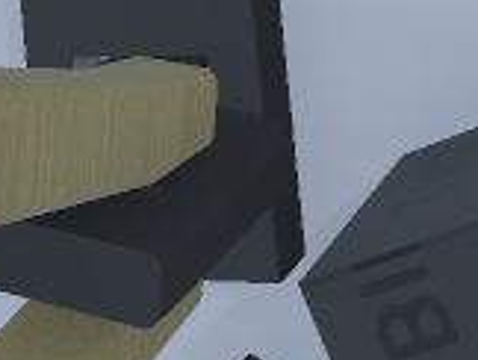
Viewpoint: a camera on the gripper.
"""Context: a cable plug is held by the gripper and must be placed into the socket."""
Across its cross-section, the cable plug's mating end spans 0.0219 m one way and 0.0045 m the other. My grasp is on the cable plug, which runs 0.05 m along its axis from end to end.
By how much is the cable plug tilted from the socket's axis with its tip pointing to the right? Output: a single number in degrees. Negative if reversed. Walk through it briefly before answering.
Tip at (219, 121)
50 mm back along its center line: (42, 264)
If it were straight, that would be at (47, 252)
The difference has a component of 5.1 px to the left
At about 8.37 px/mm, that's 5.1 / 8.37 = 0.6 mm
Its back end leans asin(0.6 / 50) = 1° that way, so its tip points to the right
Answer: 1
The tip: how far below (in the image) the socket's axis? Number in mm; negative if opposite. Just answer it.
3.5
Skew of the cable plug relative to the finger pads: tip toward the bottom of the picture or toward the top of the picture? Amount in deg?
2 degrees up
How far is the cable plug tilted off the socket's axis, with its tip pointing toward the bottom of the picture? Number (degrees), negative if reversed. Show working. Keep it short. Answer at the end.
Tip at (219, 121)
50 mm back along its center line: (42, 264)
If it were straight, that would be at (47, 252)
The difference has a component of 13.4 px toward the bottom of the picture
At about 9.35 px/mm, that's 13.4 / 9.35 = 1.4 mm
Its back end leans asin(1.4 / 50) = 2° that way, so its tip points toward the top of the picture
Answer: -2
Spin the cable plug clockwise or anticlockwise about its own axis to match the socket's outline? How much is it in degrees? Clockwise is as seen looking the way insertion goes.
11 degrees anticlockwise
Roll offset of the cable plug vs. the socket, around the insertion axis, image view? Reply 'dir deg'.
cw 11
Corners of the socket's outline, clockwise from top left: (73, 57), (207, 55), (210, 87), (76, 89)
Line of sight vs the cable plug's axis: 29 degrees
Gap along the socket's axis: 7.9 mm
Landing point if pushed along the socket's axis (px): (239, 106)
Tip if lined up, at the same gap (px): (117, 85)
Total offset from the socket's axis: 16.1 mm
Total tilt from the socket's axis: 2 degrees
